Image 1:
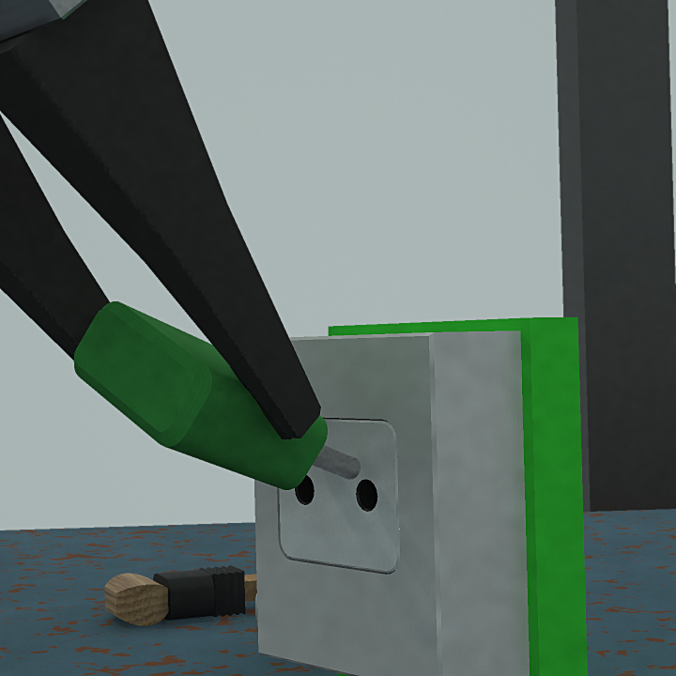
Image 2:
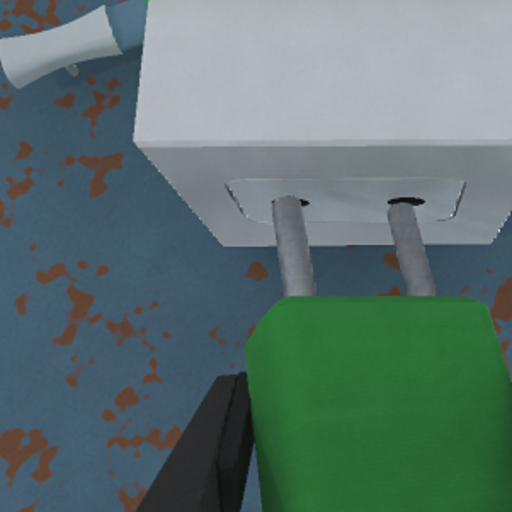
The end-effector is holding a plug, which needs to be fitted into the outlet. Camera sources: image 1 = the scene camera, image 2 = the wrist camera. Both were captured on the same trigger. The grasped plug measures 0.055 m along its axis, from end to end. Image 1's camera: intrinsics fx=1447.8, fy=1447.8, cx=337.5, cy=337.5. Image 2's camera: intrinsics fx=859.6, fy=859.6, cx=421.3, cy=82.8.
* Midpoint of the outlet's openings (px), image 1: (334, 492)
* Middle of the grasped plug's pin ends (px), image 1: (322, 446)
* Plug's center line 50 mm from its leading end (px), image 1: (151, 375)
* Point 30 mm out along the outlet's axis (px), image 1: (212, 506)
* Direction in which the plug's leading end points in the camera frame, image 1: [0.58, 0.30, 0.76]
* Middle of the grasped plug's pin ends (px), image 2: (344, 205)
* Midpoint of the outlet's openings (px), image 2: (348, 202)
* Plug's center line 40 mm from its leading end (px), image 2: (401, 473)
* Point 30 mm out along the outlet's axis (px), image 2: (346, 396)
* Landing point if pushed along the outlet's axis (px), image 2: (344, 187)
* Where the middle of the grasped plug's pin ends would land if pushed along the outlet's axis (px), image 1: (332, 445)

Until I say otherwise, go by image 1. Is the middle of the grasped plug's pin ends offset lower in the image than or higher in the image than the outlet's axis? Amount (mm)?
Higher, 9.3 mm

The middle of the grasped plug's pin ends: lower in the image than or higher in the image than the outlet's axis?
Higher

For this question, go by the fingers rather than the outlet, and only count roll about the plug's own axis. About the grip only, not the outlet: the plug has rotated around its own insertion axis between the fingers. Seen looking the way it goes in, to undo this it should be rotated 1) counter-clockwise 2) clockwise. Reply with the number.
1

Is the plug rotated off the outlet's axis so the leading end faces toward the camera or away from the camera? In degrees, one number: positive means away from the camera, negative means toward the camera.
+14

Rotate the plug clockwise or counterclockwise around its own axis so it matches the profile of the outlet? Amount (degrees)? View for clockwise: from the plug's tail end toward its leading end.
Counterclockwise, 25°

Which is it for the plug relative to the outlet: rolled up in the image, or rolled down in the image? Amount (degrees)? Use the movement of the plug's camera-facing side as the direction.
Down, 25°

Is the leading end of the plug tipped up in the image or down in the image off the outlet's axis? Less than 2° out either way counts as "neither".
Down

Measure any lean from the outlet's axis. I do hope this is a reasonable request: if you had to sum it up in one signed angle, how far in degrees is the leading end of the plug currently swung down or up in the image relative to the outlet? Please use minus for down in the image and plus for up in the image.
-17°

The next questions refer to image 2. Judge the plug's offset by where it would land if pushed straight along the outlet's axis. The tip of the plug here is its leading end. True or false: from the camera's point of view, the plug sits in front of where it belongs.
True

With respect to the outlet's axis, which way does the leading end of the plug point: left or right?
Left

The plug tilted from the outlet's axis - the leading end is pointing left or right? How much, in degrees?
Left, 11°
